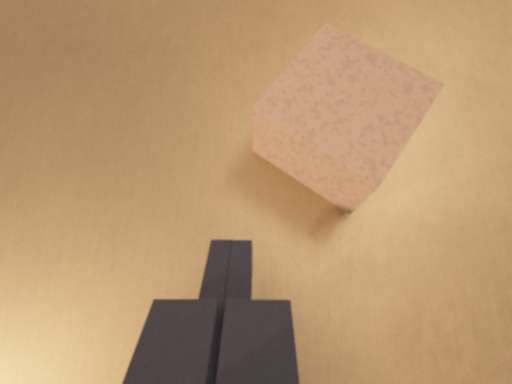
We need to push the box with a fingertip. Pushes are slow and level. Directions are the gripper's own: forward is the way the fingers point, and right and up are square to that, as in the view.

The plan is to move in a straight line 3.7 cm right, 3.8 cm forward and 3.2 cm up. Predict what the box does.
It slides along with almost no turn.
